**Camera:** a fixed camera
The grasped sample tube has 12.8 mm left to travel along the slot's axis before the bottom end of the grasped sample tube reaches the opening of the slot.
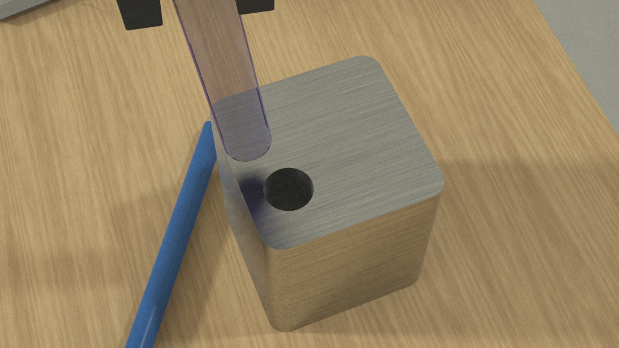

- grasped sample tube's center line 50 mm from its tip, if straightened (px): [235, 24]
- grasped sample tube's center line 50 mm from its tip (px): [212, 25]
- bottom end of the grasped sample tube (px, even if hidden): [248, 142]
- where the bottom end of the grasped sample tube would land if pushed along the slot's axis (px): [250, 166]
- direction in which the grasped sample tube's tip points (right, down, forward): [0.11, 0.52, 0.85]
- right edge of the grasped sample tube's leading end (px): [269, 139]
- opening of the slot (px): [288, 189]

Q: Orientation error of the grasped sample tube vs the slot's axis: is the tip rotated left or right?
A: right

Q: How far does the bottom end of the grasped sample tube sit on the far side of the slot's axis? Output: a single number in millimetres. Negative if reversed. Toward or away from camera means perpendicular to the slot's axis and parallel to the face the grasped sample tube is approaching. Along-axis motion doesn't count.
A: 8.8

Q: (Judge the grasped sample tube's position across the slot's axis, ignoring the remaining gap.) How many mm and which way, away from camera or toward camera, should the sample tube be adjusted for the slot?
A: 8.8 mm toward the camera.
